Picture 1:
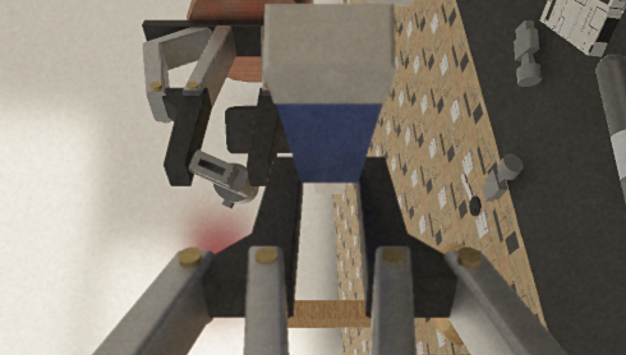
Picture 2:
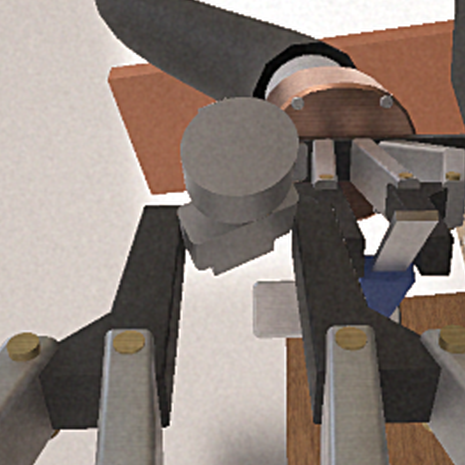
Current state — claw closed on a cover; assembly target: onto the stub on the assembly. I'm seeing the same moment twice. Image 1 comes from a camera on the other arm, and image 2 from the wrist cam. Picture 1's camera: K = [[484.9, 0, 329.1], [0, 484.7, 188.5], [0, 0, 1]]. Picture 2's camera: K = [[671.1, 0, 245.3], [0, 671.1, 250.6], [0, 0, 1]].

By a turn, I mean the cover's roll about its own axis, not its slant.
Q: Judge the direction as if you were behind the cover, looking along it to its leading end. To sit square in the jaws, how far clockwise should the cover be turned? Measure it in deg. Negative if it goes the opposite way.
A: +23.8

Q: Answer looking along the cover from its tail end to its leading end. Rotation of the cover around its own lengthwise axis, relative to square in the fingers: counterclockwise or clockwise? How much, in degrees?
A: 23.8° counterclockwise

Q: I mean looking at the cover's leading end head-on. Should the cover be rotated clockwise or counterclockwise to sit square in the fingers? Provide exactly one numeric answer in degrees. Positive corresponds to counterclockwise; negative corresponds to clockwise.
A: +23.8
